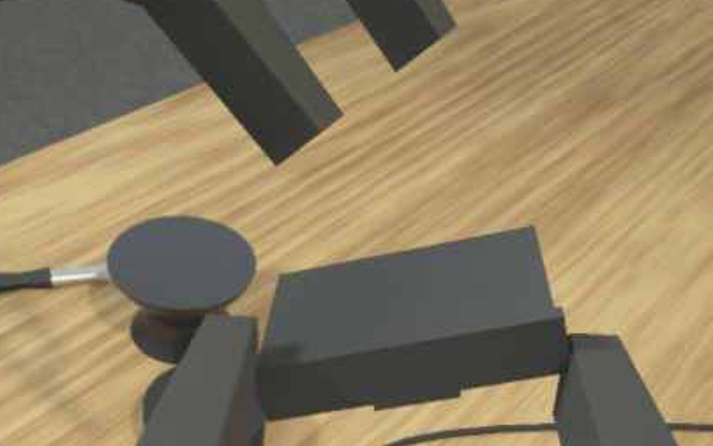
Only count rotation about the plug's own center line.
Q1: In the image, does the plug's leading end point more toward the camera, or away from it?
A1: away
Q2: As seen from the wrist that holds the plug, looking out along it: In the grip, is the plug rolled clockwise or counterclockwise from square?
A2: counterclockwise
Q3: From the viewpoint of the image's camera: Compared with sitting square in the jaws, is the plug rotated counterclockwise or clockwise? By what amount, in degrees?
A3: 15.8 deg counterclockwise
